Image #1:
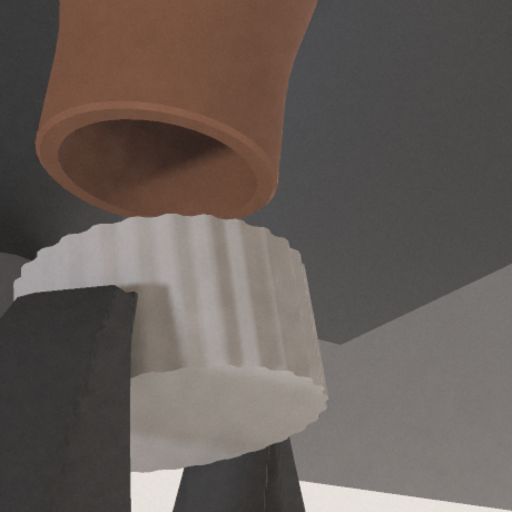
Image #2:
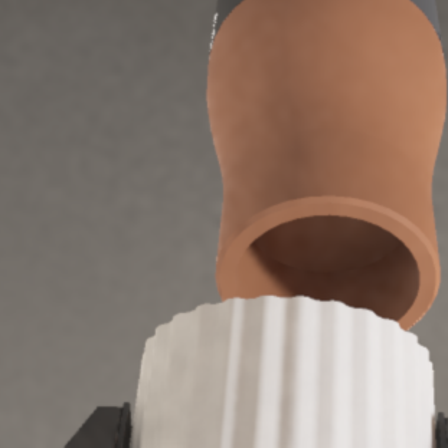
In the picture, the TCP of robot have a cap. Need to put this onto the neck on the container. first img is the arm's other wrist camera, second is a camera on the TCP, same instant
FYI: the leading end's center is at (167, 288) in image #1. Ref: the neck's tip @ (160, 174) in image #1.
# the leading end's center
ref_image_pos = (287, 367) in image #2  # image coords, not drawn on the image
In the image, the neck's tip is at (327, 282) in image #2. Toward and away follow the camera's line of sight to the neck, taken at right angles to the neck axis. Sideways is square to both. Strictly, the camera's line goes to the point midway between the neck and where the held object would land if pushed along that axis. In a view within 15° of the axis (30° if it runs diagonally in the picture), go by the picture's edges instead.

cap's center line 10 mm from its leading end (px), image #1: (174, 359)
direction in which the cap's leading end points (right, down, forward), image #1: [-0.23, -0.88, 0.42]
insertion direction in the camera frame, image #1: [0.00, -0.92, 0.40]
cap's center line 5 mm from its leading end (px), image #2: (285, 406)
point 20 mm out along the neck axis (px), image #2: (328, 408)
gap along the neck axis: 14.1 mm
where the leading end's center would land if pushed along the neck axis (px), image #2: (290, 282)
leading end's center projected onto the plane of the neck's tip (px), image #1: (180, 193)
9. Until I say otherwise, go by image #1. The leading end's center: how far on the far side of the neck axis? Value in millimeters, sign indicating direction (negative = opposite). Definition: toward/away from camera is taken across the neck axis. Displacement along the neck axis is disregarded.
4.1
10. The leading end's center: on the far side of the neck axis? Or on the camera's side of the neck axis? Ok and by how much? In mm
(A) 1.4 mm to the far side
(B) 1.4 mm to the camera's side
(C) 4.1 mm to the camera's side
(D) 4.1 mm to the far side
D
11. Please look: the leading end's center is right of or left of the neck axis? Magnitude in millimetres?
2.9 mm right
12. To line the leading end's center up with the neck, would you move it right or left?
left
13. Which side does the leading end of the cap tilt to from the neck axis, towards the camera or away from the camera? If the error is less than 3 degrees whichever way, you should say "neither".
away
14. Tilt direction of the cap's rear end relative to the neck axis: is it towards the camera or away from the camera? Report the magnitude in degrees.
6.4 degrees towards
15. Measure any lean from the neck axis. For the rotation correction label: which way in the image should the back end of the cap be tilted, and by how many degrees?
Left, 11.6°
